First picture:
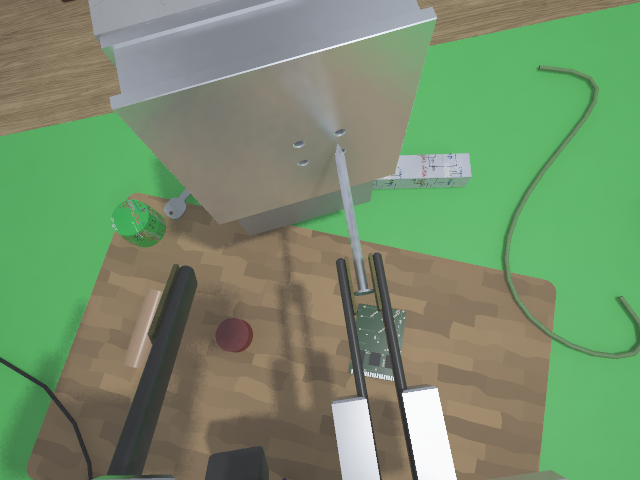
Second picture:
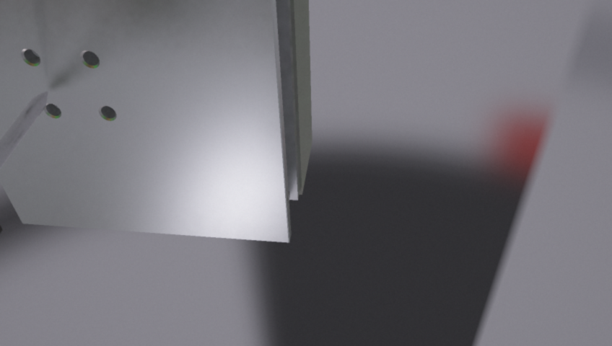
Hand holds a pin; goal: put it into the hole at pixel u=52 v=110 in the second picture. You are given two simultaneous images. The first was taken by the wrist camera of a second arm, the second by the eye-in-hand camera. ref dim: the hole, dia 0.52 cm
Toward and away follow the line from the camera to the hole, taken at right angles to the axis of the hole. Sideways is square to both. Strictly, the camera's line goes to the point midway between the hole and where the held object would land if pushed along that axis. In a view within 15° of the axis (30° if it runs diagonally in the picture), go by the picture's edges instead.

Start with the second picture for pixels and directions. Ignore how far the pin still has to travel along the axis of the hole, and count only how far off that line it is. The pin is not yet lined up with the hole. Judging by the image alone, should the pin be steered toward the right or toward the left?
Toward the right
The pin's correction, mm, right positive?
5.4 mm
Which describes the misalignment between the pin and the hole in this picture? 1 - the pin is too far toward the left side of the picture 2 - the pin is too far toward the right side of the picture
1
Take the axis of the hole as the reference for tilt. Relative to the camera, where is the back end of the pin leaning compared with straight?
Toward the camera
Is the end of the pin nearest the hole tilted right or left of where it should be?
left
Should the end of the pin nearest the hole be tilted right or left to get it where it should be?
right
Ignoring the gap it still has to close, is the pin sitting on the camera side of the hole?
Yes
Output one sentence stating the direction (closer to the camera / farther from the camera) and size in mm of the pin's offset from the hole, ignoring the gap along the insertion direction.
The pin is 6.7 mm closer to the camera.
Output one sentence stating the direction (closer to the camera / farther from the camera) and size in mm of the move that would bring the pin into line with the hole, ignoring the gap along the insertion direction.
Move it 6.7 mm farther from the camera.
